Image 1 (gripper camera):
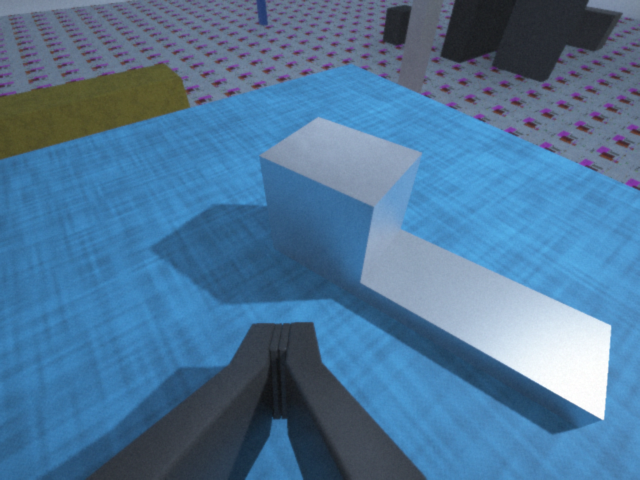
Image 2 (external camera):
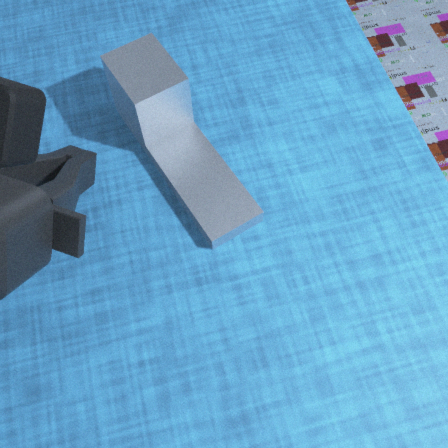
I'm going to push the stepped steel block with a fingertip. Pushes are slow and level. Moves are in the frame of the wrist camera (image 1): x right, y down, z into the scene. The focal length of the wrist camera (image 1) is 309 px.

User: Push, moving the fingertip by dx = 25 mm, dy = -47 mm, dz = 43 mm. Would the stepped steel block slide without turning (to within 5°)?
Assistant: No

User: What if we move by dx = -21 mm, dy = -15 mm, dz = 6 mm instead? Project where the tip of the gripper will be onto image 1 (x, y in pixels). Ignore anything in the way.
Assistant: (228, 304)
